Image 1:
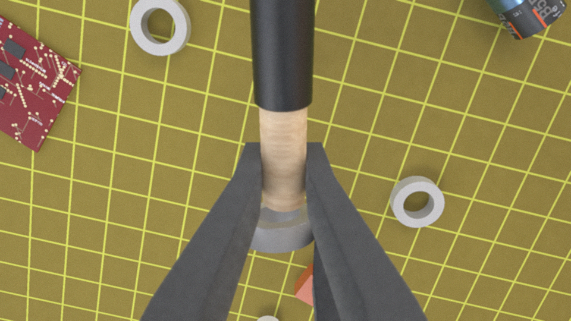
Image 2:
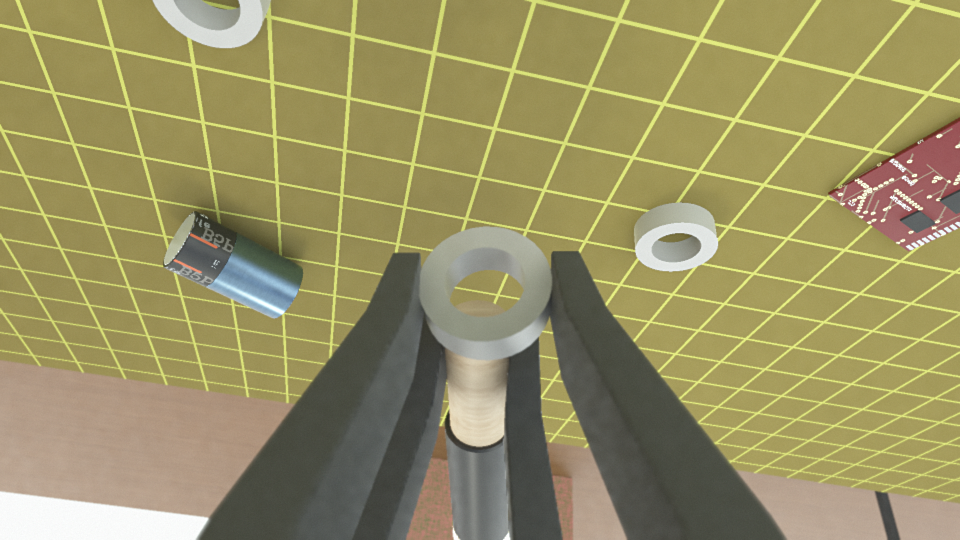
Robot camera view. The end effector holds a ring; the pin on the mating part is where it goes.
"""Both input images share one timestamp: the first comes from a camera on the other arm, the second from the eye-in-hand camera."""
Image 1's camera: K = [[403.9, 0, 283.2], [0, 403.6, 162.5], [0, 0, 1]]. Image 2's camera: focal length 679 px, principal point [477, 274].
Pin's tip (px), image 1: [283, 199]
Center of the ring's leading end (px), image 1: [277, 213]
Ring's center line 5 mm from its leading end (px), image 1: [278, 224]
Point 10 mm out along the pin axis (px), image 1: [284, 218]
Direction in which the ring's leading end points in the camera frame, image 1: [-0.05, -0.96, -0.26]
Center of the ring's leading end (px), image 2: [487, 302]
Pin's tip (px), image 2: [477, 324]
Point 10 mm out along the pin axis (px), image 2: [476, 296]
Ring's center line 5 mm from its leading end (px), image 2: [486, 292]
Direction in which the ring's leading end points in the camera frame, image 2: [0.09, 0.52, 0.85]
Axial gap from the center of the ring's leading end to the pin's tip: 7.5 mm
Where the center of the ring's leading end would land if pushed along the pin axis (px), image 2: [487, 323]
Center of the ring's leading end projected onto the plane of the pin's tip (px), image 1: [277, 198]

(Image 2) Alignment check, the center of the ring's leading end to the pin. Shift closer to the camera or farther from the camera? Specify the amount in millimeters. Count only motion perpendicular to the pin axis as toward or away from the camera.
0.2 mm closer

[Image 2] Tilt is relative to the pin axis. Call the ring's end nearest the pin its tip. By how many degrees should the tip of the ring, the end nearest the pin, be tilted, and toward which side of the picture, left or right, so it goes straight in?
4° to the left

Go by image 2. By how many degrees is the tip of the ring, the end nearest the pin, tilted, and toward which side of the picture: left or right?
4° to the right

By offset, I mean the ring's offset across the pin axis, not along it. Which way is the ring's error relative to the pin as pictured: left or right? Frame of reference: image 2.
Right

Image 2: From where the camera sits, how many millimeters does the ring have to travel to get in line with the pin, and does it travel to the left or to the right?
2.7 mm, to the left

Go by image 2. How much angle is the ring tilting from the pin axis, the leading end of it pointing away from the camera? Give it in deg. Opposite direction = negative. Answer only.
15

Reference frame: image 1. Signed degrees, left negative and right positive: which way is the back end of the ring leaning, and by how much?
+2°
